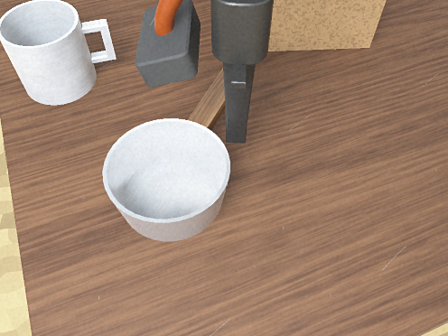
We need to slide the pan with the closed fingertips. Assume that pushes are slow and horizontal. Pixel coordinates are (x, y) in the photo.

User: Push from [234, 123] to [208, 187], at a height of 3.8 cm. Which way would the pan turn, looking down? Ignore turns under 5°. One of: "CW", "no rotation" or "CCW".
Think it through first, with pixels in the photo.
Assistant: In the photo, it goes mostly down.
The center of mass is at [174, 177]. Projected to the push's height, it's at [172, 166].
The push's line passes right of the center of mass.
Pushing down, right of the center of mass, turns it clockwise.
Answer: CW
